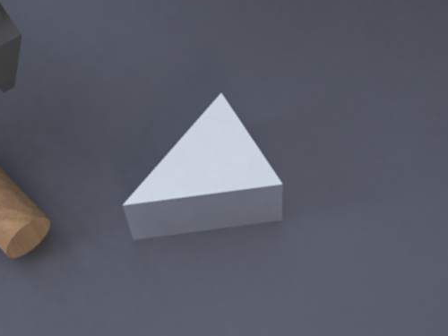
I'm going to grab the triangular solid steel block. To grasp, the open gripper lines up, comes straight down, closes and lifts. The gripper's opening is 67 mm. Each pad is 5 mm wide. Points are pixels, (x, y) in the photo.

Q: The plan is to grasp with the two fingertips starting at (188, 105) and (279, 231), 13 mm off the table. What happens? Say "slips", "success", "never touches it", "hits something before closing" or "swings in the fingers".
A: success
